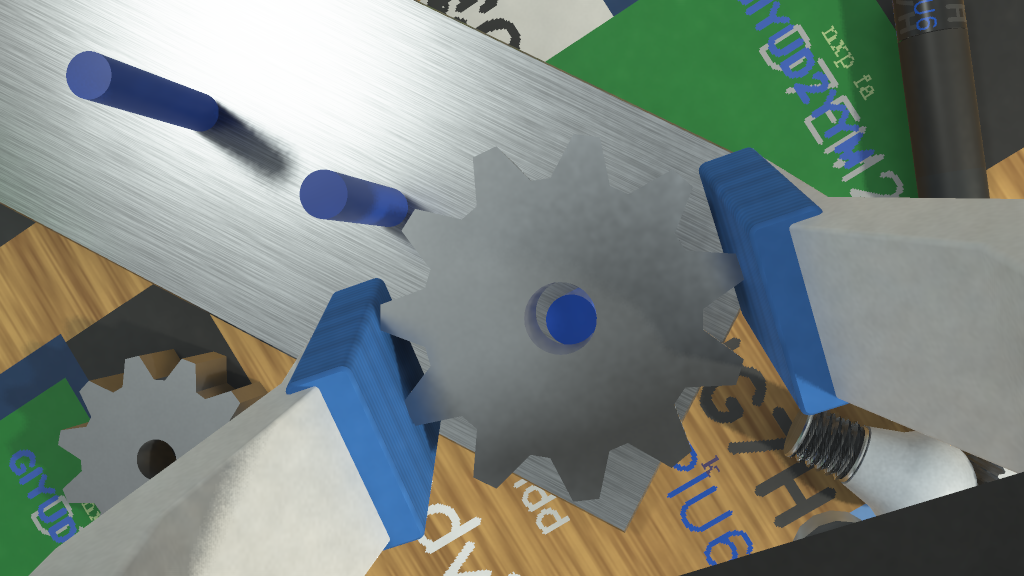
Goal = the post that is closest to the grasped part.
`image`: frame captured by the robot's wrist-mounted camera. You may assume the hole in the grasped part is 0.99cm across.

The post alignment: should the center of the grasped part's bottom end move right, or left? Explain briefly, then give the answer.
Leading end at (567, 312), post at (571, 319)
Gap along the axis ≈ 29.0 mm
Pushed straight on, it lands at (578, 303)
Its miss has a component of 7.4 px right
Scale that way ≈ 5.49 px/mm
Offset = 7.4 / 5.49 = 1.3 mm
So: Left

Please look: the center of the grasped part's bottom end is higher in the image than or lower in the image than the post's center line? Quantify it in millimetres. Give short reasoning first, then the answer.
Leading end at (567, 312), post at (571, 319)
Gap along the axis ≈ 29.0 mm
Pushed straight on, it lands at (578, 303)
Its miss has a component of 16.4 px up in the image
Scale that way ≈ 5.48 px/mm
Offset = 16.4 / 5.48 = 3.0 mm
So: Higher, 3.0 mm

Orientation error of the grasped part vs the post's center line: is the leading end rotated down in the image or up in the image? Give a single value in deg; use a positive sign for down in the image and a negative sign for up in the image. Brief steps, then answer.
Leading end at (567, 312)
10 mm back along its center line: (563, 315)
If it were straight, that would be at (563, 316)
The difference has a component of 0.6 px up in the image
At about 6.98 px/mm, that's 0.6 / 6.98 = 0.1 mm
Its tail end leans asin(0.1 / 10) = 1° that way, so its leading end points down in the image
So: 1
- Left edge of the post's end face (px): (546, 319)
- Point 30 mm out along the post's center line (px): (558, 332)
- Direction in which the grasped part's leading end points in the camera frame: [0.11, -0.02, 0.99]
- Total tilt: 1°
